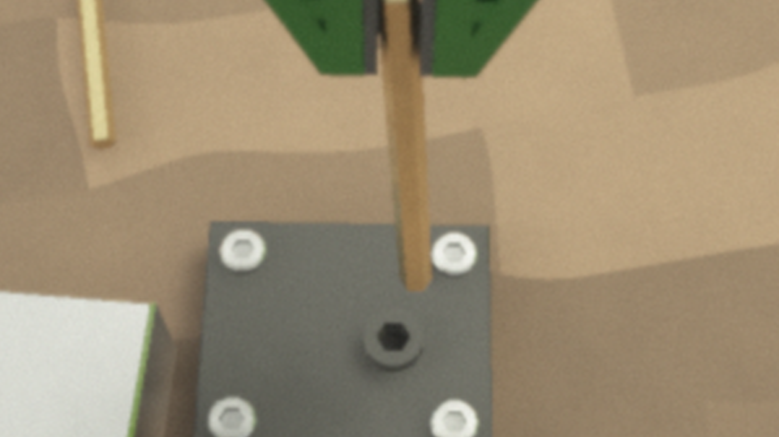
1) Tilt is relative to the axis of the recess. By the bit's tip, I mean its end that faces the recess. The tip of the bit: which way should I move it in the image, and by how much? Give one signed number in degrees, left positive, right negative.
3°
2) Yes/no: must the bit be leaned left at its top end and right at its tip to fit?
no
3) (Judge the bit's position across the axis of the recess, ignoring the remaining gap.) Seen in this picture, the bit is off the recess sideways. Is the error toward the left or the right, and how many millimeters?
Toward the right, 2.7 mm
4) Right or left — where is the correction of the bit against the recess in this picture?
Left
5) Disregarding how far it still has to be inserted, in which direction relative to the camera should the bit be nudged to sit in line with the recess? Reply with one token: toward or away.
toward
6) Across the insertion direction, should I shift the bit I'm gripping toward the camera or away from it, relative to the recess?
I should shift it toward the camera.
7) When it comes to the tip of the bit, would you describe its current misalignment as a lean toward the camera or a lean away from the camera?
Toward
